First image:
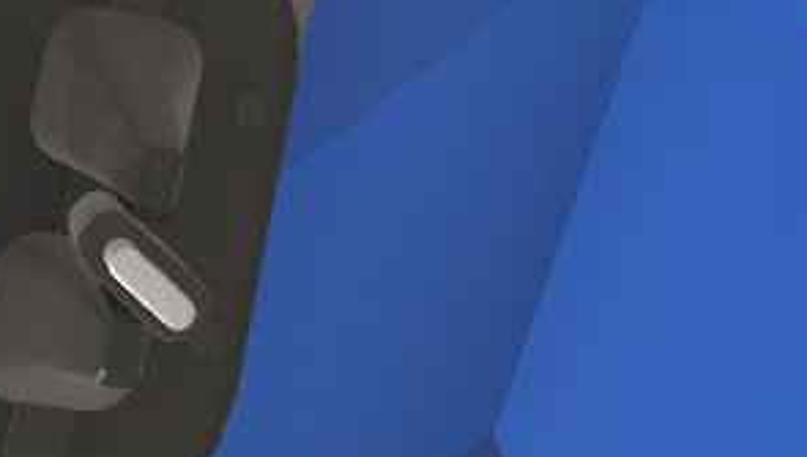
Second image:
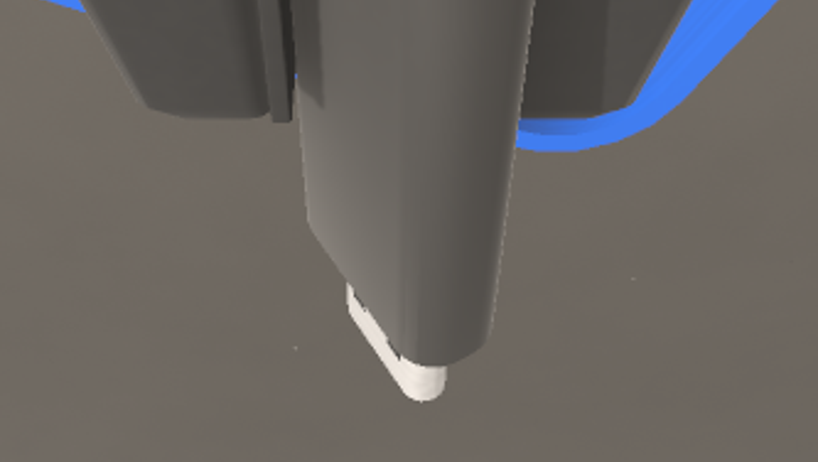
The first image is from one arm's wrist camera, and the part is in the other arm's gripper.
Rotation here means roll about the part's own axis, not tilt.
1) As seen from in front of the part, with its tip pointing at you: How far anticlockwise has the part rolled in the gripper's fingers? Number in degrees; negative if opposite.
-31.0
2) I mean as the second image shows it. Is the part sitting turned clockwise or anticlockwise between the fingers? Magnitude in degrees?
anticlockwise, 31.0°
